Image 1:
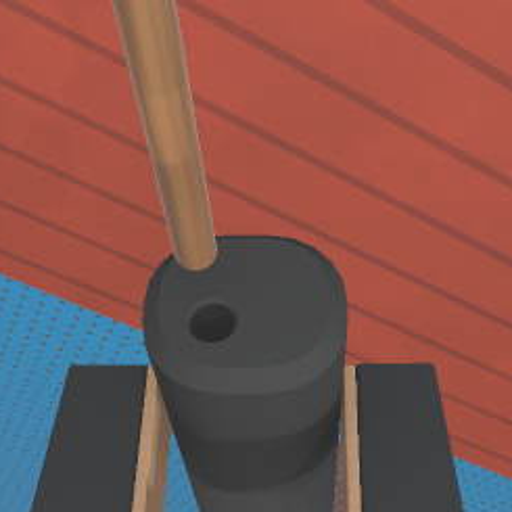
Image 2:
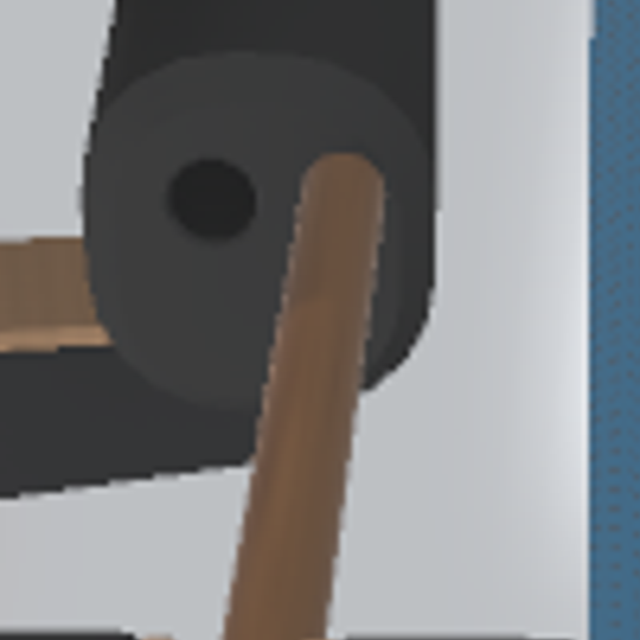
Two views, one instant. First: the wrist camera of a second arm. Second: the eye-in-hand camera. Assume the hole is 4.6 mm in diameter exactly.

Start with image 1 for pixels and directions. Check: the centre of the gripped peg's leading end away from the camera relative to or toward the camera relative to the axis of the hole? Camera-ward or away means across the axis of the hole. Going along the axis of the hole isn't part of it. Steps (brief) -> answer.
Image 1: leading end at (196, 254), hole at (212, 320)
Image 2: leading end at (344, 187), hole at (213, 203)
Let g be the gap along the axis, d the offset away from image 1's camera, and s the offset to the right in image 1
s ≈ -0.3 mm
In image 1 it looks 6.7 mm out along the axis: 0.55 g + 0.84 d = 6.7
In image 2 it looks -1.8 mm out along the axis: 0.47 g - 0.3 d + 0.83 s = -1.8
Solving: g = 1.3 mm, d = 7.1 mm
Answer: Away
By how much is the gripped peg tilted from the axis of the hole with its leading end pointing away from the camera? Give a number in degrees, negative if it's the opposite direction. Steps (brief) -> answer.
If it were straight, the gripped peg would be seen about 37° from end-on
It's seen about 34° from end-on
Its back end leans 37 - 34 = 3° toward the camera, so its leading end points away from the camera
Answer: 3
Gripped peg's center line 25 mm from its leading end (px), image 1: (156, 61)
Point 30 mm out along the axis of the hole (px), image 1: (167, 79)
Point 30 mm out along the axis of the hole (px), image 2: (173, 526)
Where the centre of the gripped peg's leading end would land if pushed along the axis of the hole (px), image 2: (345, 175)
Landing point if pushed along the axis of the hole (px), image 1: (198, 262)
